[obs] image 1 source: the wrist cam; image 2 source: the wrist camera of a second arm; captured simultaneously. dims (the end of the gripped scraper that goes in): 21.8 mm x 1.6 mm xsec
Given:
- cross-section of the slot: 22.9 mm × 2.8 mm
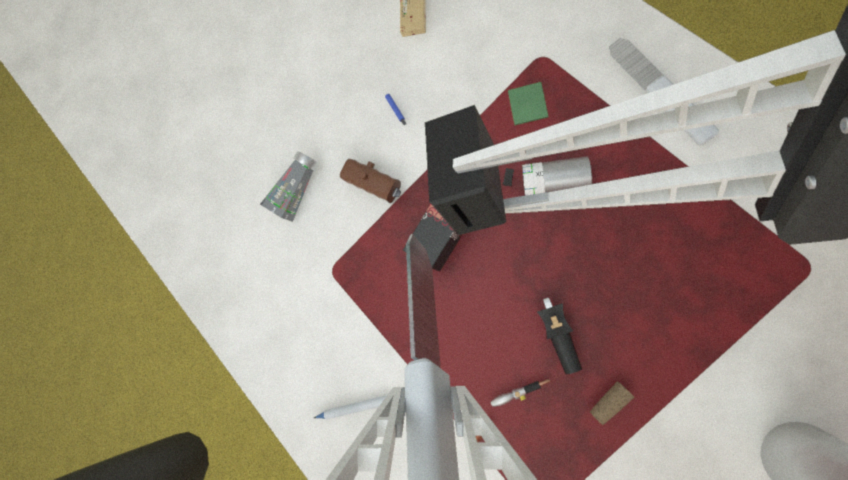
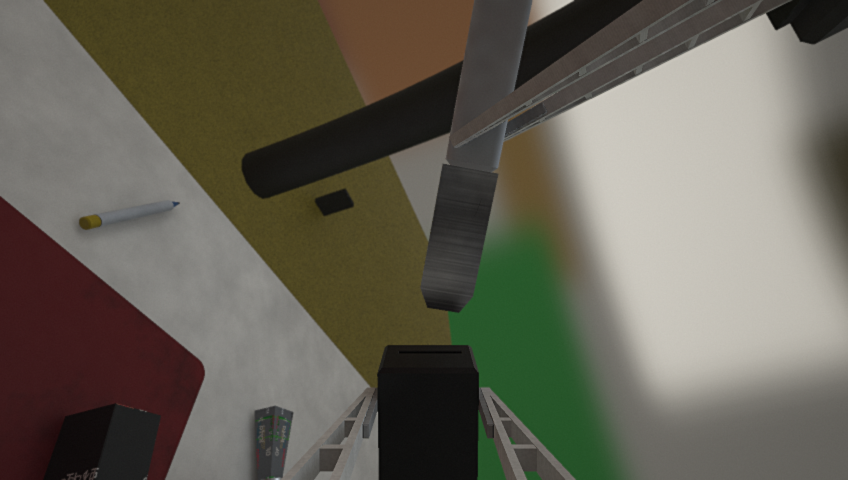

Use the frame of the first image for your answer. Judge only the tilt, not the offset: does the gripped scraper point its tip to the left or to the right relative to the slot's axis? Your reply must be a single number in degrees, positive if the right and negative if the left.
-2
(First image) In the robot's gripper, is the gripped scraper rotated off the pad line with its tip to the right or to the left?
Left
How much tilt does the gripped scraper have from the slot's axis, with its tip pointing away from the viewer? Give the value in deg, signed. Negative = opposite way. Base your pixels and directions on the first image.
11
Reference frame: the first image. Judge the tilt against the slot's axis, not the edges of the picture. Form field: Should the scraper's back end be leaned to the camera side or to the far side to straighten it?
The back end should be leaned 11° to the far side.
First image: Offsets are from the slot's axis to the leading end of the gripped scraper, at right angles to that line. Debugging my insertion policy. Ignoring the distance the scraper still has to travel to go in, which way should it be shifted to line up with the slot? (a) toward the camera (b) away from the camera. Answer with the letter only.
a
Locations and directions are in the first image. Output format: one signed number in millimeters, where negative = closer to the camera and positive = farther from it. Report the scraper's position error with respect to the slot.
2
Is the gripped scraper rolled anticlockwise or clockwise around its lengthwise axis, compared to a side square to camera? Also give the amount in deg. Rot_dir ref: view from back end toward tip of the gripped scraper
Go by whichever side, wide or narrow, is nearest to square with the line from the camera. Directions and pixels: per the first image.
Anticlockwise, 25°
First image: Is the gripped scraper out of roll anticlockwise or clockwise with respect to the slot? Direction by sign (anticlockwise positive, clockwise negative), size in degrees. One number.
2
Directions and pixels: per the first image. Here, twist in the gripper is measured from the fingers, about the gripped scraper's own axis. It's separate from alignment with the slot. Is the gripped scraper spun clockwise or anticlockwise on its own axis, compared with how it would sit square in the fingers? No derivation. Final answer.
Anticlockwise
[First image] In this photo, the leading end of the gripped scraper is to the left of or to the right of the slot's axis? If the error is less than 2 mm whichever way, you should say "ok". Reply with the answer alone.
Left
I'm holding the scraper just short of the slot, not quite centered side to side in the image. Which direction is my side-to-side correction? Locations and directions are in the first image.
Rightward.
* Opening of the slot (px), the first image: (462, 216)
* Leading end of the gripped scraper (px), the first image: (418, 242)
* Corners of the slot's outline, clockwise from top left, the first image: (450, 205), (456, 203), (473, 226), (468, 228)
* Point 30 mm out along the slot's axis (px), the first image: (468, 278)
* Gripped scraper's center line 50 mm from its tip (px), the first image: (425, 346)
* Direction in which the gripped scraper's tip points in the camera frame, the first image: [-0.07, -0.79, 0.61]
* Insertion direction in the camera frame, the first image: [-0.05, -0.89, 0.45]
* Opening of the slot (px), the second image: (429, 351)
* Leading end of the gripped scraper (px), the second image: (443, 310)
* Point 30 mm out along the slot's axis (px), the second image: (430, 271)
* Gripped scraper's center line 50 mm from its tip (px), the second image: (466, 189)
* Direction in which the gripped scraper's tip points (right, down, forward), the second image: [-0.17, 0.96, 0.21]
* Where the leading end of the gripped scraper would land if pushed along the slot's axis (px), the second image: (443, 334)
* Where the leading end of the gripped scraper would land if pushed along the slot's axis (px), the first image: (417, 221)
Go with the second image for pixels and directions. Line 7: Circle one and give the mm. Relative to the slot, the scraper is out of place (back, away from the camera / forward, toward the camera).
Back, away from the camera, 20 mm
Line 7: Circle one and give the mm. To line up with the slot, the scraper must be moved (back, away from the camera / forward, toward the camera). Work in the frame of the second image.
Forward, toward the camera, 20 mm
